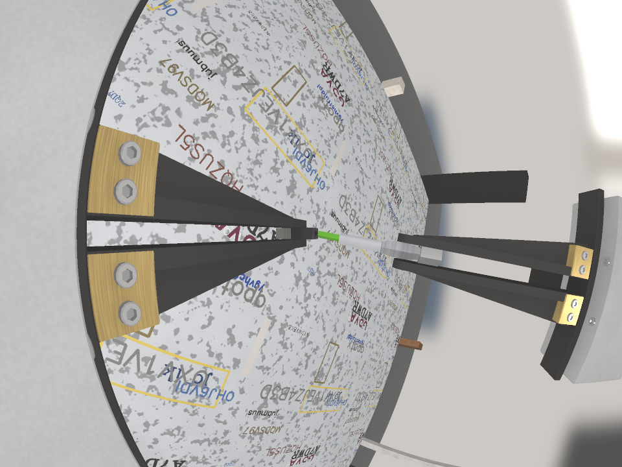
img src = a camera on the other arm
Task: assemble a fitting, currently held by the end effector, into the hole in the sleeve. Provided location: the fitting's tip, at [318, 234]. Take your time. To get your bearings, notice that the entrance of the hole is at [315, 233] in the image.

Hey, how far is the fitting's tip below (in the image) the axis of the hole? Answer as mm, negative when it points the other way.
0.6

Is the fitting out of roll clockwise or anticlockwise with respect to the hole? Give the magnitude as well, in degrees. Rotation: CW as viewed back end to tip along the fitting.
Can't tell exactly from this view: probably between 46.0° clockwise and 9.0° anticlockwise. A closer look or another angle would help.

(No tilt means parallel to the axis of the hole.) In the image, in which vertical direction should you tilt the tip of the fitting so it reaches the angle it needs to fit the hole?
Down

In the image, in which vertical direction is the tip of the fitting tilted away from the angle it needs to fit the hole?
Up

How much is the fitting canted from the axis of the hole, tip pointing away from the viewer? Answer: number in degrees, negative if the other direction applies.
-1.3
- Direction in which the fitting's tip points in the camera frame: [-0.93, -0.18, 0.33]
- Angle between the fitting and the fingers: 0.0°
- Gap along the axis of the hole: 2.3 mm
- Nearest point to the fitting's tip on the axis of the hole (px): [319, 233]
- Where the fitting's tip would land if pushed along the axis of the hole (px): [314, 234]
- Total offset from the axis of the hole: 1.8 mm
